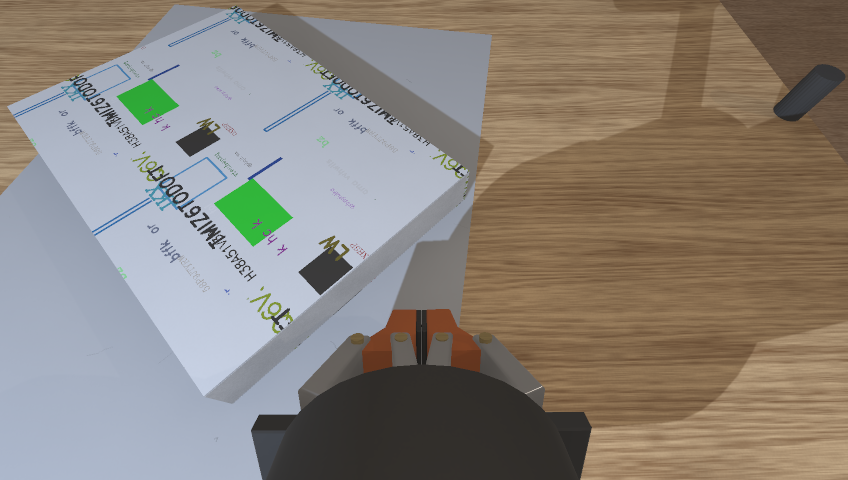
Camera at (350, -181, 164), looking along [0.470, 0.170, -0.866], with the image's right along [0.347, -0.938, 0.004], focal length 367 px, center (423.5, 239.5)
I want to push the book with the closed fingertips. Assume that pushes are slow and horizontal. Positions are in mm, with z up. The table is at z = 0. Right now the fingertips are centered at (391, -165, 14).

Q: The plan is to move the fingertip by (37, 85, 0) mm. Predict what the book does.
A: It slides along with almost no turn.
